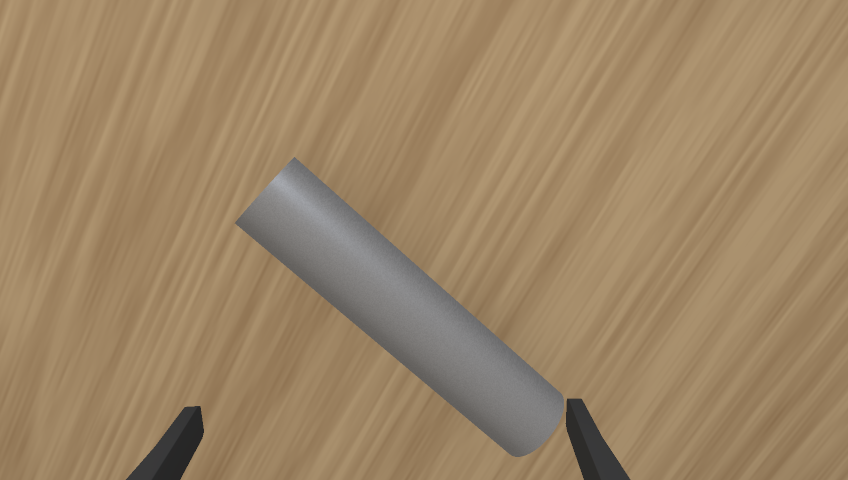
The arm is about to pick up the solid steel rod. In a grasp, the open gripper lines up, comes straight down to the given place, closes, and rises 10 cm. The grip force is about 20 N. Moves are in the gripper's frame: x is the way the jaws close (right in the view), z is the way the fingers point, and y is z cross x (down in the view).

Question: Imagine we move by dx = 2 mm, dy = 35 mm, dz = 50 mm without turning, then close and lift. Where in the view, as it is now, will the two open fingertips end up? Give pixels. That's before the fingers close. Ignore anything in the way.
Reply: [279, 428] and [531, 423]

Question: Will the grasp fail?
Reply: Yes.

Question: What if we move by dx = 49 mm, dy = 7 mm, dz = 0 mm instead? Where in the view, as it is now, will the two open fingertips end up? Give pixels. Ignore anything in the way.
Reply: [451, 445] and [812, 438]

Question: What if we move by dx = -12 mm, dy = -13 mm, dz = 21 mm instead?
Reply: [170, 317] and [492, 310]

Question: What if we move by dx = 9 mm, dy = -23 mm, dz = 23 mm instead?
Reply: [265, 270] and [591, 263]

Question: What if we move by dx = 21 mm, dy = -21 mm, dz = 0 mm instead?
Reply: [298, 319] and [681, 310]

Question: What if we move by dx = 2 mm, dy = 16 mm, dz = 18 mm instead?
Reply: [244, 436] and [557, 429]
